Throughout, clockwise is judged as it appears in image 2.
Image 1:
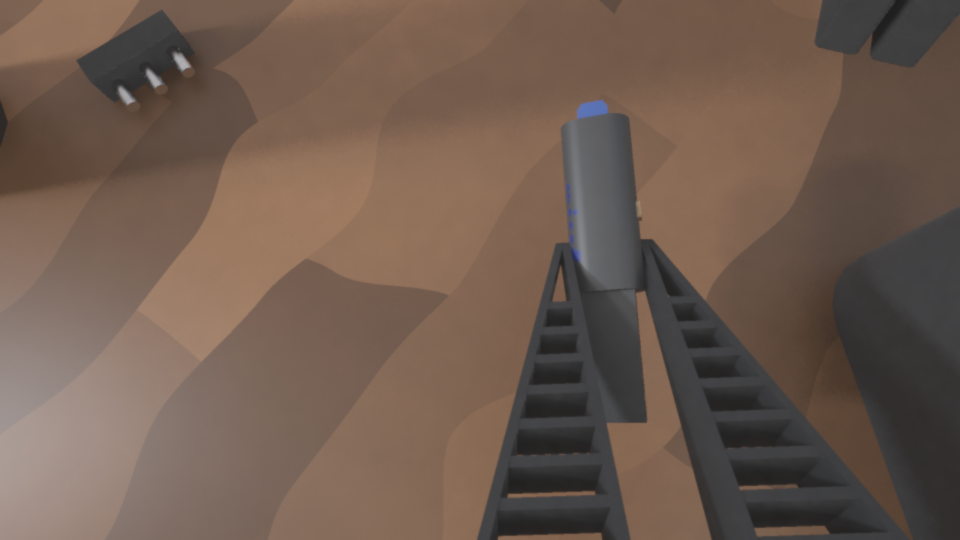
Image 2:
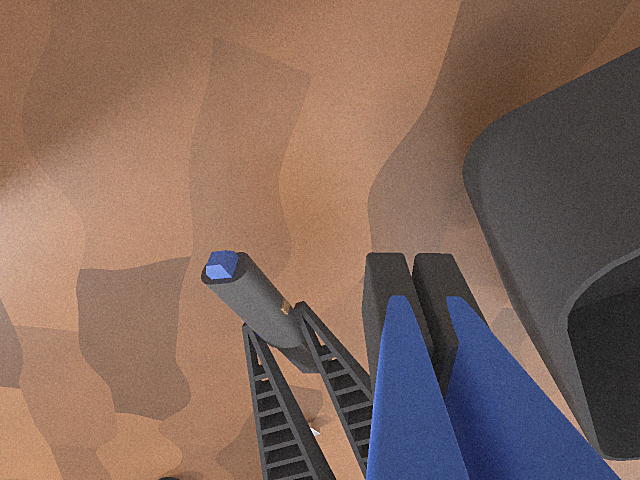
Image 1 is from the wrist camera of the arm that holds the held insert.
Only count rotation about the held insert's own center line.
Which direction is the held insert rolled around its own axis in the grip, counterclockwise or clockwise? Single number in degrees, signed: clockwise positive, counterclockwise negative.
16.8
